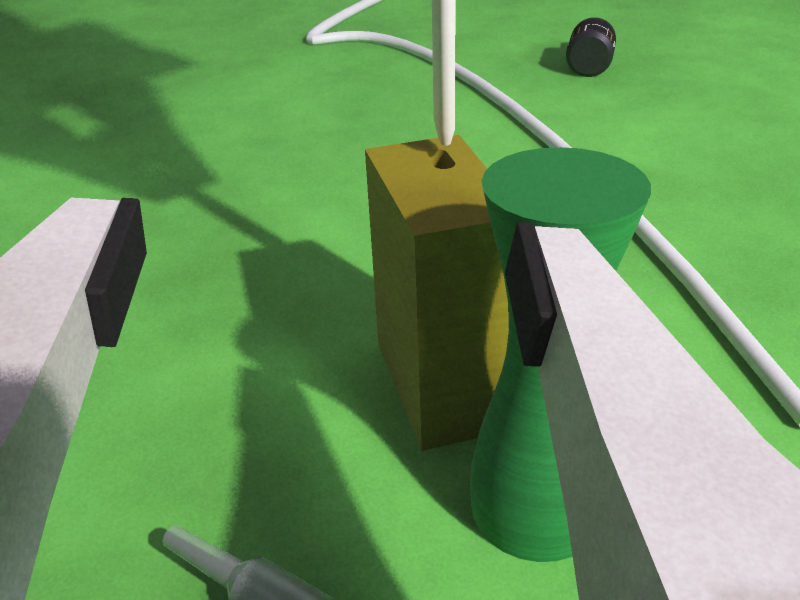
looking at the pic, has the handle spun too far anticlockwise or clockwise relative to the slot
clockwise
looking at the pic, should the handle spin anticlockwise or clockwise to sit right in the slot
anticlockwise
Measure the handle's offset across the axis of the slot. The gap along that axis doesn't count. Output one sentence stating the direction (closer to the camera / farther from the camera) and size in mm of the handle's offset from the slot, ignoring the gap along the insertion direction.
The handle is 3.1 mm farther from the camera.
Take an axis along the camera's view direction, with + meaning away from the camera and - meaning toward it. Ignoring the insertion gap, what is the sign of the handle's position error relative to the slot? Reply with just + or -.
+
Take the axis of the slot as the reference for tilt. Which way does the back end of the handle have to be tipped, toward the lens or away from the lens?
Away from the lens
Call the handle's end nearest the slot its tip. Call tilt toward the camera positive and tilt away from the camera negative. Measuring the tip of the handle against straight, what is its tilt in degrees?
-2°
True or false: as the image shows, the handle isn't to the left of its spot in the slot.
True
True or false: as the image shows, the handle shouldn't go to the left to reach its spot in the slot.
False
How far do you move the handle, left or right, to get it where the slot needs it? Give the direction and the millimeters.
0.9 mm left
